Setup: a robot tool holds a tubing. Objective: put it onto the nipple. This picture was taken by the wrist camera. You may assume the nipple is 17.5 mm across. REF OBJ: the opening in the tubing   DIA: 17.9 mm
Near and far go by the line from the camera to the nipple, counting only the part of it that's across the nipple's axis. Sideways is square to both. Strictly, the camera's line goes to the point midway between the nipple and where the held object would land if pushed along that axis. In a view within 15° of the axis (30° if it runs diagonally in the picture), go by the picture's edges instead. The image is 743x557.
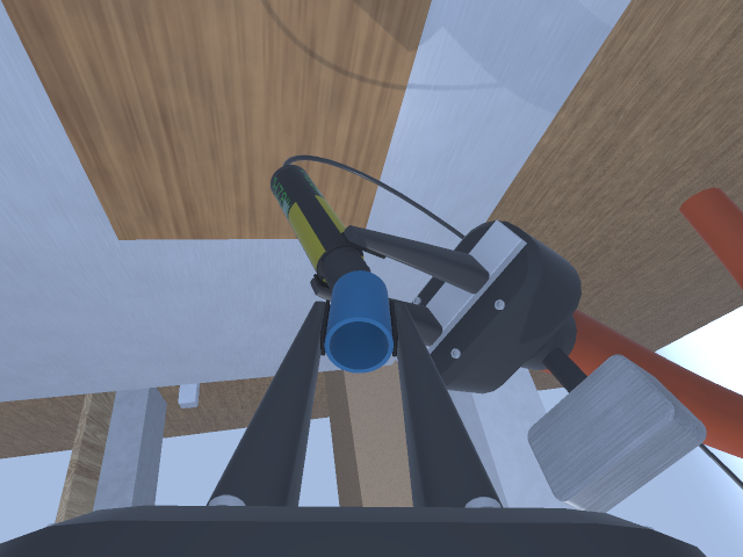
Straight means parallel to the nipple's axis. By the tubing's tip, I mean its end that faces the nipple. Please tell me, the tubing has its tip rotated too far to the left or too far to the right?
Too far to the right.

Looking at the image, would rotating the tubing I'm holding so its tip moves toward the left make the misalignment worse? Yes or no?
No

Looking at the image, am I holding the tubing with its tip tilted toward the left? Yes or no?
No

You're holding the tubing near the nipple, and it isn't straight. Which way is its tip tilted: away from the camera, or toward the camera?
away

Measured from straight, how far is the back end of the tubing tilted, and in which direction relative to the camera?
24°, toward the camera

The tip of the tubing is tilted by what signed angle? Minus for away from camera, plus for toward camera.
-24°
